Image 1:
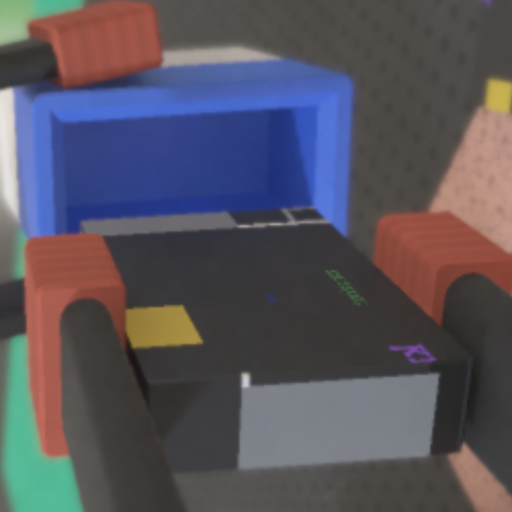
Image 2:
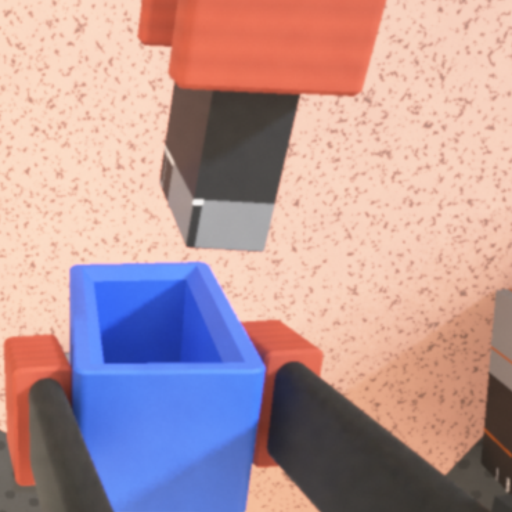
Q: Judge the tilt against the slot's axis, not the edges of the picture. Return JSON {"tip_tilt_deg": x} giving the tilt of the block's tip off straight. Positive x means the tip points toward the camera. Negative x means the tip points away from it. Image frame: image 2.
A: {"tip_tilt_deg": -2}

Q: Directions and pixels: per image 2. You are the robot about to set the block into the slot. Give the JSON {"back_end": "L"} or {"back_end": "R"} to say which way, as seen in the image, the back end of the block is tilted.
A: {"back_end": "R"}

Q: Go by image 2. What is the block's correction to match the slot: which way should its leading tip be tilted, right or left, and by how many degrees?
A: Right, 5 degrees

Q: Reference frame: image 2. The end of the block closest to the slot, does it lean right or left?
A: It leans left.

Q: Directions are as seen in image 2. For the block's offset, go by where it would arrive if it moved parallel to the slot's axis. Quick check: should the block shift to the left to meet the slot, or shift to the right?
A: It should shift to the left.

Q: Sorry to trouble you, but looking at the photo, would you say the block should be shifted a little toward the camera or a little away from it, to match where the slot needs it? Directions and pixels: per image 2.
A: away

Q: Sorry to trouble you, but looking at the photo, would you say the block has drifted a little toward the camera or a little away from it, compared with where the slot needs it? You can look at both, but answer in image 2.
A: toward
